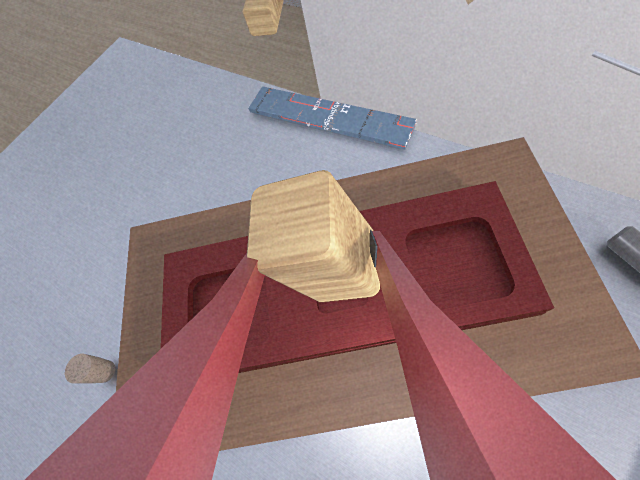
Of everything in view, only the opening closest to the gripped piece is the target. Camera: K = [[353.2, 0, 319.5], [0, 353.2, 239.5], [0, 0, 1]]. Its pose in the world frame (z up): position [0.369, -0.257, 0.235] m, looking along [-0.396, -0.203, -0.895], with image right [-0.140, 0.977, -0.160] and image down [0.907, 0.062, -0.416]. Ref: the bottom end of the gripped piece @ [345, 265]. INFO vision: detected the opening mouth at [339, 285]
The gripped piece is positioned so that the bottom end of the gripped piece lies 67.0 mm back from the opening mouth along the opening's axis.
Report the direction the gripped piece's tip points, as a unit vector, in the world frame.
[-0.08, 0.24, -0.97]
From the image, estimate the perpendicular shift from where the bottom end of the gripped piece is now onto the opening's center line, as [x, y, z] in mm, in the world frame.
[-11.2, -11.4, 0.0]
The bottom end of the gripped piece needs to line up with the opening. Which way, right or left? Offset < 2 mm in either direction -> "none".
Left
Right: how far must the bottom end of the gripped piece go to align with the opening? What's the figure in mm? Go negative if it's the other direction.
-5.9
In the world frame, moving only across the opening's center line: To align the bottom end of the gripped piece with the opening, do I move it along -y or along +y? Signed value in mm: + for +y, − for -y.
-11.4
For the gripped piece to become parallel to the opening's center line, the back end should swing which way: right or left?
Right
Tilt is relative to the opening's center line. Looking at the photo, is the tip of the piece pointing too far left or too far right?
It's pointing too far right.
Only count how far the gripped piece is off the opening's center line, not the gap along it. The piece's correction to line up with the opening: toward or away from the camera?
Away
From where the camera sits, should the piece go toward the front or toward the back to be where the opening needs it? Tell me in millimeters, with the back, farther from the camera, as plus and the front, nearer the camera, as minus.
+14.9 mm
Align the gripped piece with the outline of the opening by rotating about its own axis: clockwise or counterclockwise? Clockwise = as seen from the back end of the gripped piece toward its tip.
Counterclockwise
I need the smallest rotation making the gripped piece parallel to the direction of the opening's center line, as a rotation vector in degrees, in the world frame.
[-14, -4, 0]
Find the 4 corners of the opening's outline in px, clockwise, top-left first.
[311, 267], [358, 257], [369, 304], [318, 315]
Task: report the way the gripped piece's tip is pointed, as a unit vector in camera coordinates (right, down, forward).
[0.40, 0.35, 0.85]
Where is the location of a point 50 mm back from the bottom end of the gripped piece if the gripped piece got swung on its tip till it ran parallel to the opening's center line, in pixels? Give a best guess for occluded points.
[329, 207]
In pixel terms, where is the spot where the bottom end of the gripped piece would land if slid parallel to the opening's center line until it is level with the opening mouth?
[356, 305]
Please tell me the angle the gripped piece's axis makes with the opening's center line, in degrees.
15 degrees
